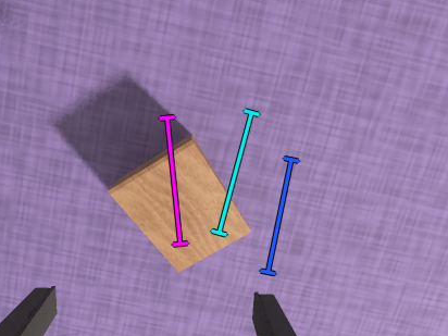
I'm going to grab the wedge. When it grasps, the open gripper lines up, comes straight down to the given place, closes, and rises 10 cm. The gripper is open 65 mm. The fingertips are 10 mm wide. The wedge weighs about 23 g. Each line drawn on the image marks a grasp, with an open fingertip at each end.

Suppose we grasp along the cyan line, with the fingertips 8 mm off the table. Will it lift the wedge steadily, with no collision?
No
